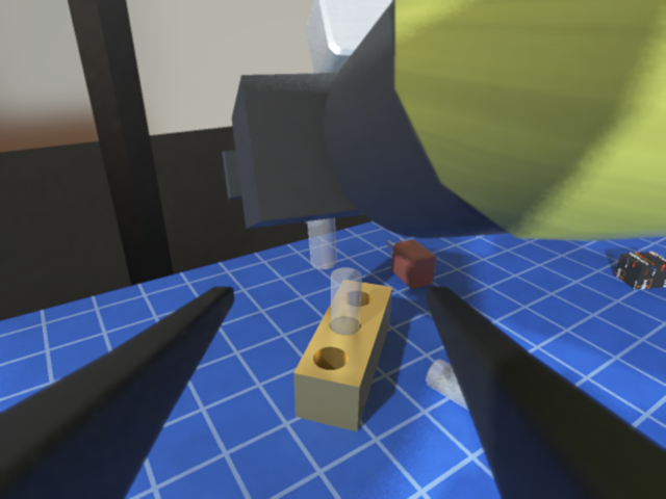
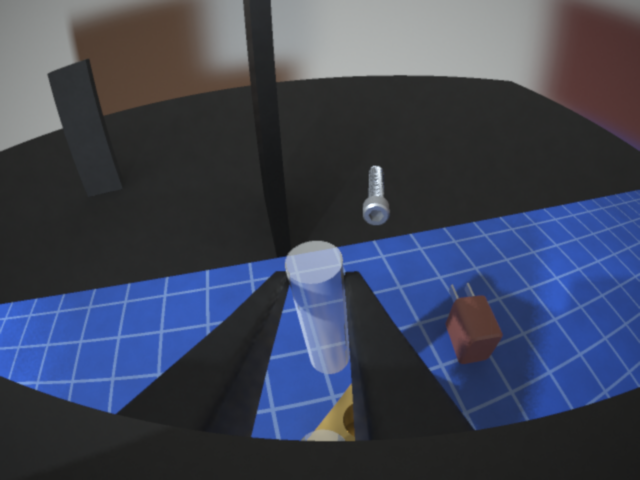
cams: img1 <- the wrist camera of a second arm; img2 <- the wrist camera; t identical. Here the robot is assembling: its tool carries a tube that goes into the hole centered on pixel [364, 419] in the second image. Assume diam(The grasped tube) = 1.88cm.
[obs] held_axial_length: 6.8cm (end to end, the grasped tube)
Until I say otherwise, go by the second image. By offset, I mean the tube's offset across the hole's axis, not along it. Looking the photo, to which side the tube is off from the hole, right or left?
Left

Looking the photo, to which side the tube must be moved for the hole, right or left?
Right

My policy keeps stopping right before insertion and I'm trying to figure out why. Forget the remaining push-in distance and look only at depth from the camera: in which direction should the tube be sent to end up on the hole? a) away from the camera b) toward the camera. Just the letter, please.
b

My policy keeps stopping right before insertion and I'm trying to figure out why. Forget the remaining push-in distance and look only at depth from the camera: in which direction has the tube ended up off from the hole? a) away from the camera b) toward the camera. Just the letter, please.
a

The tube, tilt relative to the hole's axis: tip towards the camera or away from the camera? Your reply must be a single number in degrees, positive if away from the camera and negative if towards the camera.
+4

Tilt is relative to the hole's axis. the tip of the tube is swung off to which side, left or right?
right

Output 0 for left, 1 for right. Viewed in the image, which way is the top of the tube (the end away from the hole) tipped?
0
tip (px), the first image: [324, 263]
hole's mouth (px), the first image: [357, 298]
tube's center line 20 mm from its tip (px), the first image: [322, 239]
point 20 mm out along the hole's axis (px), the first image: [358, 274]
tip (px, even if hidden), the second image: [330, 357]
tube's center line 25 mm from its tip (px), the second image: [325, 330]
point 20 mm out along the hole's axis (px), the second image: [367, 403]
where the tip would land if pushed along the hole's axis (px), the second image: [330, 374]
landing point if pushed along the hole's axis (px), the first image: [324, 283]
